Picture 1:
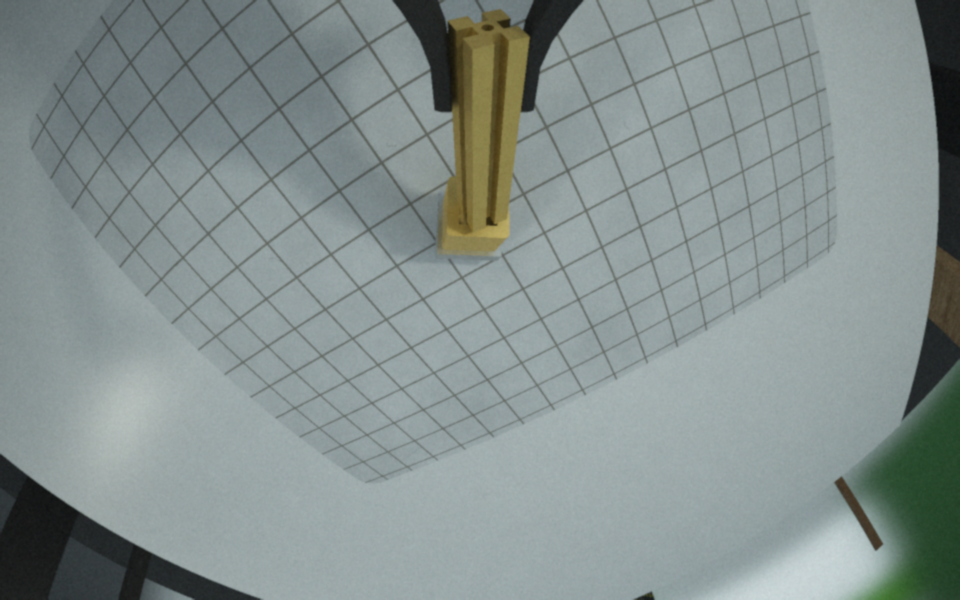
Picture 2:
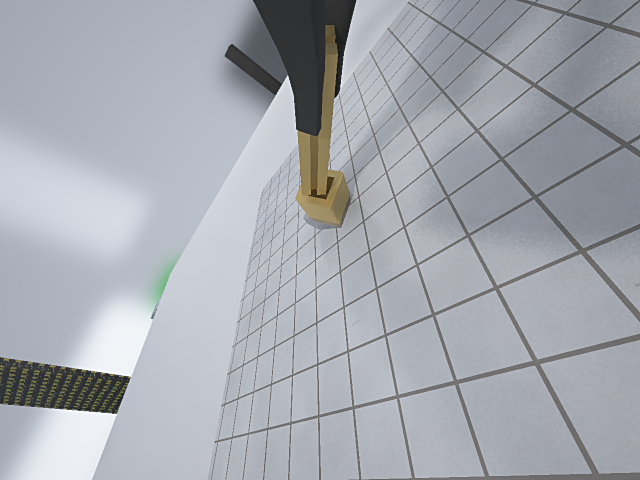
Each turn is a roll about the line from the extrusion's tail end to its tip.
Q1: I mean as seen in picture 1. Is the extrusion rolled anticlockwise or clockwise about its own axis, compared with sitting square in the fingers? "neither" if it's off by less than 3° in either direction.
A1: anticlockwise

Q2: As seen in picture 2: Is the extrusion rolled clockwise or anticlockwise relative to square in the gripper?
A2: anticlockwise

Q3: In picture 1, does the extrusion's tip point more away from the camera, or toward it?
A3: away

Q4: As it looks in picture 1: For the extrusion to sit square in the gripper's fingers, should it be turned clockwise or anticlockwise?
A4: clockwise

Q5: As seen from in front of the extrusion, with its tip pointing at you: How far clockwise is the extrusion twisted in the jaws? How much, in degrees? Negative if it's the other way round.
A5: 25
